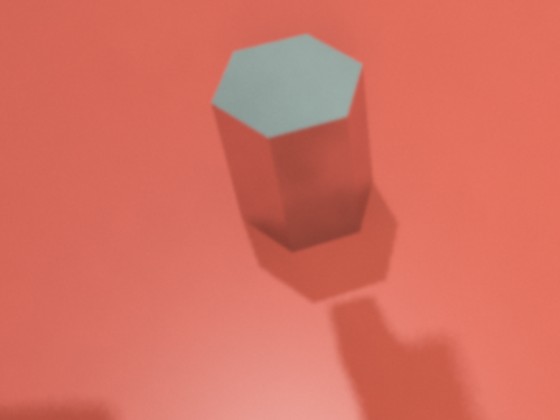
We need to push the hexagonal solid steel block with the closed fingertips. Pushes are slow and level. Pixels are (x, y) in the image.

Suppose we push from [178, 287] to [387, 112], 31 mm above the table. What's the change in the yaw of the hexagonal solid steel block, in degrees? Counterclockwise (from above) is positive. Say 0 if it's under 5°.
63
